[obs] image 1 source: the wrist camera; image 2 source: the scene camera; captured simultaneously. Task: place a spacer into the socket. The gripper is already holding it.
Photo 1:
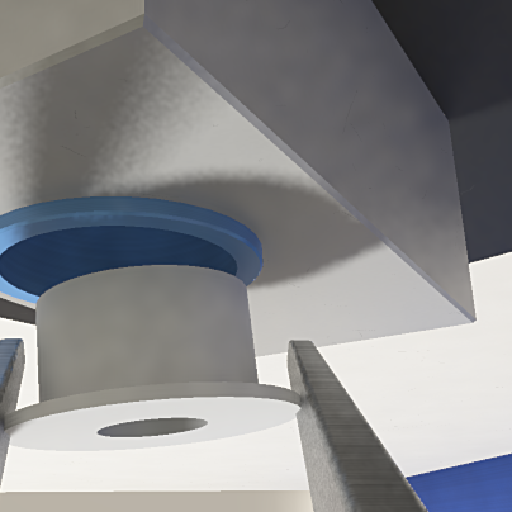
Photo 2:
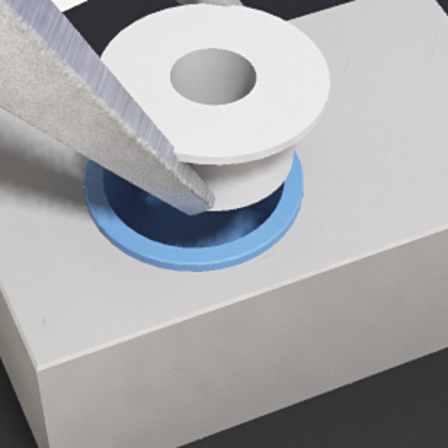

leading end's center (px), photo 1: (142, 302)
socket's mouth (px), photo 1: (118, 272)
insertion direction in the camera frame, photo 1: [-0.01, -0.95, 0.32]
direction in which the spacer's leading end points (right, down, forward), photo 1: [-0.09, -0.94, 0.32]
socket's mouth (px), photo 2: (193, 176)
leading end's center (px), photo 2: (211, 152)
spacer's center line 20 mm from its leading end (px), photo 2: (213, 78)
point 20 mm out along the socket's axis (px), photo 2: (193, 109)
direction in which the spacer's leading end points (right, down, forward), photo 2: [-0.02, 0.63, 0.78]
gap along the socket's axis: 4.2 mm
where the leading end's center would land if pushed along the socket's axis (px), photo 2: (211, 165)
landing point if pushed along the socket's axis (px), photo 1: (142, 278)

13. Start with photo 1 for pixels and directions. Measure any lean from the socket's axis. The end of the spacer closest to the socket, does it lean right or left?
It leans left.

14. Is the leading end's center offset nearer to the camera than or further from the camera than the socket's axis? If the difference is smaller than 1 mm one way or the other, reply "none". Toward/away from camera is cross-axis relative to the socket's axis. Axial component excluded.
further

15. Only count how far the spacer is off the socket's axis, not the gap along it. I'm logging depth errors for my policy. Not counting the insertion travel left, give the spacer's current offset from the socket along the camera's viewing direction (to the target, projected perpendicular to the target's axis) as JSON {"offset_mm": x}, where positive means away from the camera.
{"offset_mm": 2.9}

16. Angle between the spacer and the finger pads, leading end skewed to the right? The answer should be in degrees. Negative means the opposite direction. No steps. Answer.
-5

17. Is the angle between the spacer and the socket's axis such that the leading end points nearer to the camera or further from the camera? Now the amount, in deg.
0 deg

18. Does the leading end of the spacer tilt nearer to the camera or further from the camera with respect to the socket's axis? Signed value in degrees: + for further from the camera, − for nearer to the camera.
0

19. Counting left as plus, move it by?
3.9 mm

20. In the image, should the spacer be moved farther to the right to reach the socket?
No
